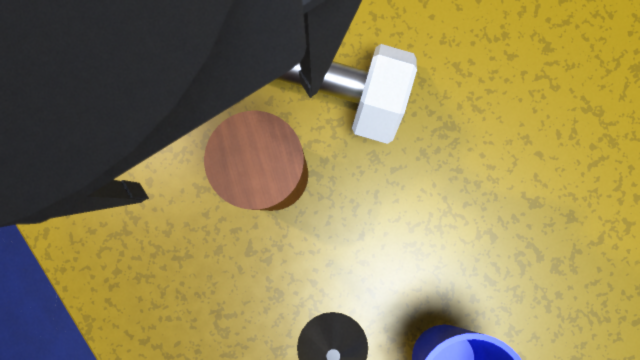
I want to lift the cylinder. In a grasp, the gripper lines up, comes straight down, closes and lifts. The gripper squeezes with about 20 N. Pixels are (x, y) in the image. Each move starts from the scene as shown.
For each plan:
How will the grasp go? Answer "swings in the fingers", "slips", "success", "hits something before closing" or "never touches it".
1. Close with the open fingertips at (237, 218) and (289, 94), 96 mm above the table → success
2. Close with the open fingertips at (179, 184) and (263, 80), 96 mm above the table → slips
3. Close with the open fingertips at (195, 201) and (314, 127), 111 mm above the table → success
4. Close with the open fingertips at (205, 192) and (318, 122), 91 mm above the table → success
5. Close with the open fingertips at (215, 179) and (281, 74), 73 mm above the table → slips
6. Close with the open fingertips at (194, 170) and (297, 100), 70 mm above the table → slips
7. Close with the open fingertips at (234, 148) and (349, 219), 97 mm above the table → hits something before closing
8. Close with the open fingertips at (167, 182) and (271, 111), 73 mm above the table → slips
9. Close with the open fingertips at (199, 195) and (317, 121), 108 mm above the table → success
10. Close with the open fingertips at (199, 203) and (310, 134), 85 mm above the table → success
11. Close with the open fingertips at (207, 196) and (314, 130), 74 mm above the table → success
